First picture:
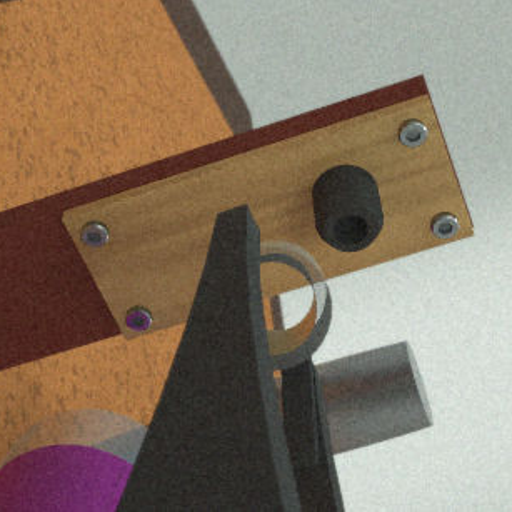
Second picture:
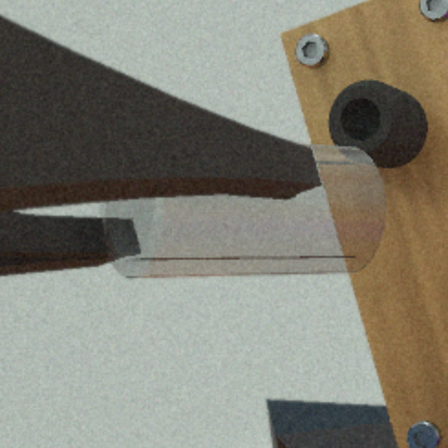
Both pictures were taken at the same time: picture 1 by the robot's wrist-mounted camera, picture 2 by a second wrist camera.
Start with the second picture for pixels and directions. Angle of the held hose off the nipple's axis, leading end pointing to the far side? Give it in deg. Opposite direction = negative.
-32
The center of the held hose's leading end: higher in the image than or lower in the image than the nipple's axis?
Lower
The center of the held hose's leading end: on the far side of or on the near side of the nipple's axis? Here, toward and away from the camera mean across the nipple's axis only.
Near side
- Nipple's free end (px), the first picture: (350, 229)
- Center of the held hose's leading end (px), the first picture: (275, 291)
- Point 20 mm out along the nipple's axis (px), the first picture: (360, 290)
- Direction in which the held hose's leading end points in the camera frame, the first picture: [0.03, 0.14, 0.99]
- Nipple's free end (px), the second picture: (360, 119)
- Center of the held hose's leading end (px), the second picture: (349, 210)
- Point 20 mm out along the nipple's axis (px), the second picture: (310, 103)
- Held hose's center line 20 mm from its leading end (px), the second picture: (232, 207)
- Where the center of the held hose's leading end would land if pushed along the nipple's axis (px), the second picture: (382, 213)
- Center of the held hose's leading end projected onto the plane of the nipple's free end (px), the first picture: (274, 249)
